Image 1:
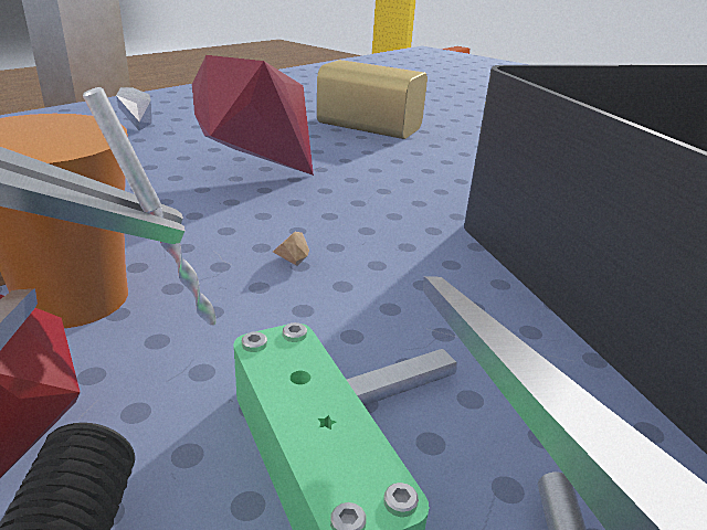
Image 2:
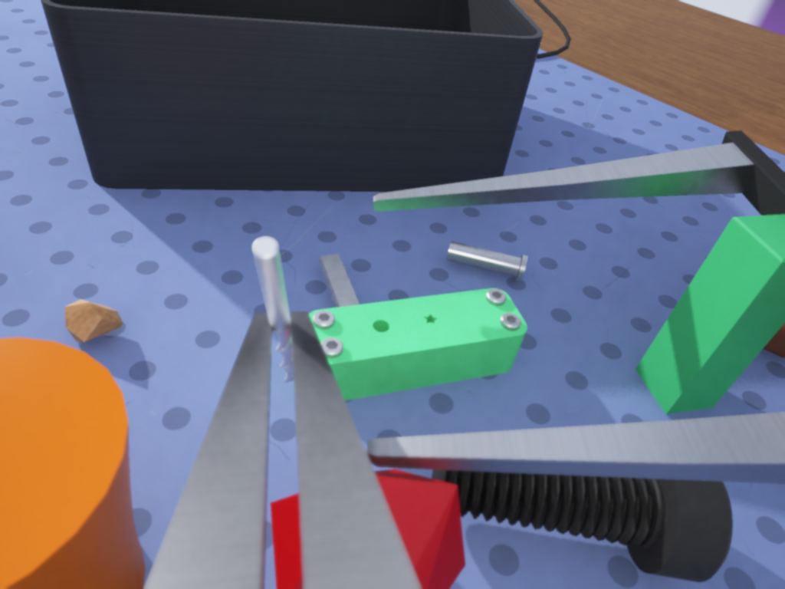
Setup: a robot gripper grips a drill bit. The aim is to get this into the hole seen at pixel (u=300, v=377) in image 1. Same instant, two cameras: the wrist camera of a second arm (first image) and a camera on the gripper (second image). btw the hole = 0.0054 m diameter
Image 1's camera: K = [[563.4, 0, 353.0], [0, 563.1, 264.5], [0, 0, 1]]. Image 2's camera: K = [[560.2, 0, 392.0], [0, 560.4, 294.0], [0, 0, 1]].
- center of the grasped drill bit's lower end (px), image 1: (211, 322)
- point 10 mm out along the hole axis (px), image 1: (300, 346)
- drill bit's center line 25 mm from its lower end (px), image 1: (174, 250)
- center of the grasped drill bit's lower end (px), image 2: (291, 377)
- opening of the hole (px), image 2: (381, 326)
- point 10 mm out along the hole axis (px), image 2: (384, 303)
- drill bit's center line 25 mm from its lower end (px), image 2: (284, 342)
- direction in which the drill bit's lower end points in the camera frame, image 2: [-0.09, 0.47, 0.88]
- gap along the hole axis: 1 mm
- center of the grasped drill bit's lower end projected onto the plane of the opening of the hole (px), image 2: (291, 378)
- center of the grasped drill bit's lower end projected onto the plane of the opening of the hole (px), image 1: (211, 324)
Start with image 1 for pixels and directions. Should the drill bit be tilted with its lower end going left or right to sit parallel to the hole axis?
left
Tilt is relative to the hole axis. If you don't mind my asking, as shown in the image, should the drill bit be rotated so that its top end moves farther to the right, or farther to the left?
Its top end should move 19° farther to the right.
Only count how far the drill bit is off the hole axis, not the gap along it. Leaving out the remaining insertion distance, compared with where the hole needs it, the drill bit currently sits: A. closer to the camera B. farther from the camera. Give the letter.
B
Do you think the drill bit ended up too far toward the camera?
No
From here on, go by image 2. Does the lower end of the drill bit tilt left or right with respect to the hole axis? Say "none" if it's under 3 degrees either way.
none
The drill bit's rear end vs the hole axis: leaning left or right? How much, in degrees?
1 degree left
